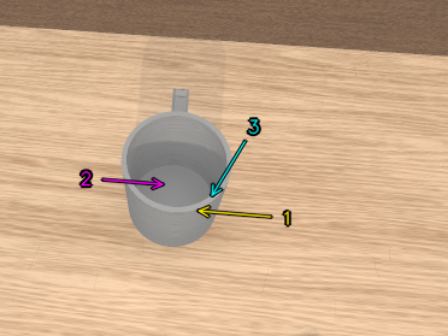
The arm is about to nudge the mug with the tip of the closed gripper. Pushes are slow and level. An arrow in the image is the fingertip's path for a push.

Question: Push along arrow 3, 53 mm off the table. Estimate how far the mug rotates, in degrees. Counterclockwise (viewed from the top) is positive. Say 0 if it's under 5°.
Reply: -42
